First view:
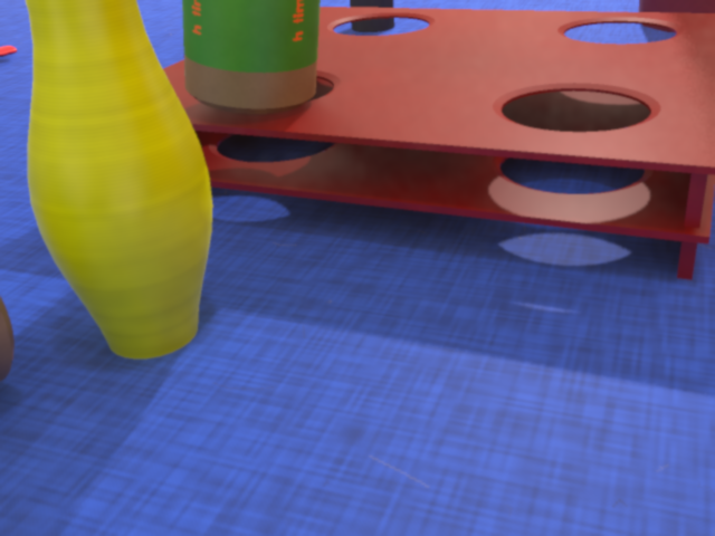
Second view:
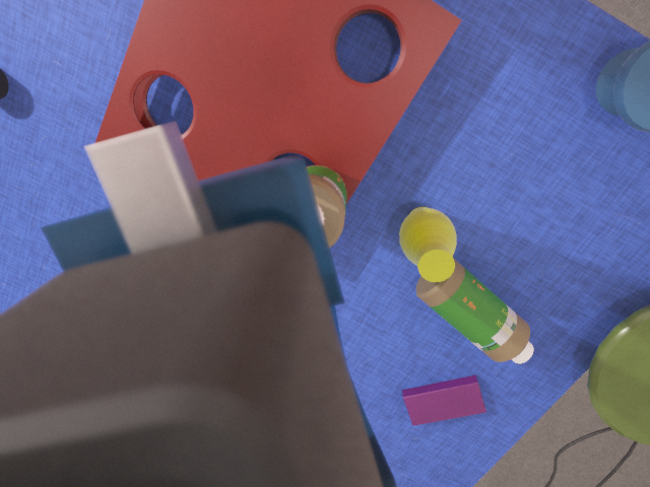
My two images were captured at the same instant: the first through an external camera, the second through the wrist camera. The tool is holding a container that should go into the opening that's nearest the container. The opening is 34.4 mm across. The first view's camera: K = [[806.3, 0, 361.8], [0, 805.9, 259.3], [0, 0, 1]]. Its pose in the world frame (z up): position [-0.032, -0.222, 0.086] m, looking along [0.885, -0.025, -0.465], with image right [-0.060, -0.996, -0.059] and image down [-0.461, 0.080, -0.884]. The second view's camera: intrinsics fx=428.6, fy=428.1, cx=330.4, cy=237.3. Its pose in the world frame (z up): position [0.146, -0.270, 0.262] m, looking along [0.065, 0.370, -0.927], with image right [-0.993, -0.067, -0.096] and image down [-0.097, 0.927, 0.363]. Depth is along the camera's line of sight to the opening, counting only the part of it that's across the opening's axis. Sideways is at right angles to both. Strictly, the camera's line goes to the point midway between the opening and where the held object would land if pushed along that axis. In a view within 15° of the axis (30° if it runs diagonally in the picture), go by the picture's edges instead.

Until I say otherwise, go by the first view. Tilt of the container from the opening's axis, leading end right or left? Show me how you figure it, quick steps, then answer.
Leading end at [251, 94]
20 mm back along its center line: [251, 14]
If it were straight, that would be at [240, 14]
The difference has a component of 10.8 px right
At about 4.14 px/mm, that's 10.8 / 4.14 = 2.6 mm
Its rear end leans asin(2.6 / 20) = 7° that way, so its leading end points left
Answer: left
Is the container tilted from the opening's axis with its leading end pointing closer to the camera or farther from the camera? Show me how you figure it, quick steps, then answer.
Leading end at [251, 94]
20 mm back along its center line: [251, 14]
If it were straight, that would be at [240, 14]
The difference has a component of 0.7 px closer to the camera
At about 0.77 px/mm, that's 0.7 / 0.77 = 0.9 mm
Its rear end leans asin(0.9 / 20) = 3° that way, so its leading end points farther from the camera
Answer: farther
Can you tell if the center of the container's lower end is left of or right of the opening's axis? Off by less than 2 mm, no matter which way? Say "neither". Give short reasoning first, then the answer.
Leading end at [251, 94], opening at [271, 87]
Gap along the axis ≈ 2.6 mm
Pushed straight in, it lands at [252, 104]
Its miss has a component of 21.0 px left
Scale that way ≈ 3.79 px/mm
Offset = 21.0 / 3.79 = 5.5 mm
Answer: left
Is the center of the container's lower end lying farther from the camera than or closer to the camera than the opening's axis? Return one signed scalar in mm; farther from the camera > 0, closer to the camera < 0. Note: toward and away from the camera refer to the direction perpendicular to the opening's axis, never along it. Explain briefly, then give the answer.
The first view: leading end at [251, 94], opening at [271, 87]
The second view: leading end at [318, 194], opening at [291, 183]
Let g be the gap along the axis, d the offset away from the first view's camera, and s the offset to the right in the first view
s ≈ -5.5 mm
In the first view it looks -1.4 mm out along the axis: 0.97 g + 0.26 d = -1.4
In the second view it looks 15.4 mm across the axis (right is positive): -0.79 d - 0.61 s = 15.4
Solving: g = 2.6 mm, d = -15.2 mm
Answer: -15.2
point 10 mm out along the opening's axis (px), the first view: [267, 50]
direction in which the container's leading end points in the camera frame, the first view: [-0.08, 0.87, 0.49]
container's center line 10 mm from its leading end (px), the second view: [316, 196]
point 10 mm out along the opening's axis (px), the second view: [288, 187]
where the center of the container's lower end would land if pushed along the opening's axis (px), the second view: [318, 192]
